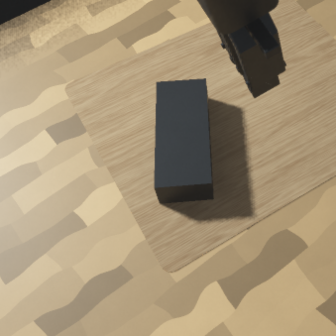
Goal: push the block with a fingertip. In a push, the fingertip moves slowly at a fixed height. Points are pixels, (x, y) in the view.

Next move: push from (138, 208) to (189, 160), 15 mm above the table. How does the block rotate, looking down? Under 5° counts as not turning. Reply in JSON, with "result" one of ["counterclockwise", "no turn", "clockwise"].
{"result": "counterclockwise"}
